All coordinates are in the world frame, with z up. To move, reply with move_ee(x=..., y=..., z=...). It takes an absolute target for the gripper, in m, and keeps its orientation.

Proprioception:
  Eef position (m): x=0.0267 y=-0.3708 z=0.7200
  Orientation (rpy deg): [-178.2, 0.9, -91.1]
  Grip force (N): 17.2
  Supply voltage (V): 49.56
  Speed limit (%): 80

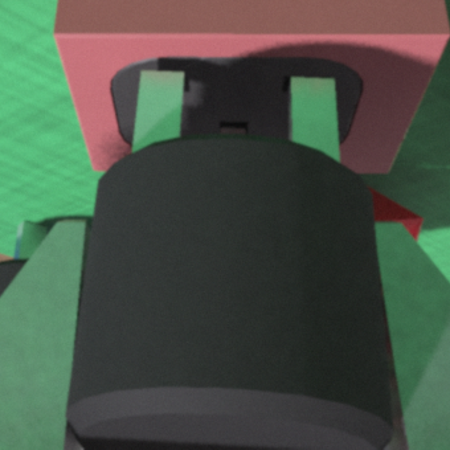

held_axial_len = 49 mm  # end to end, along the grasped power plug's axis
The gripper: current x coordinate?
0.0267 m
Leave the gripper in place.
move_ee(x=0.0267, y=-0.3708, z=0.7200)
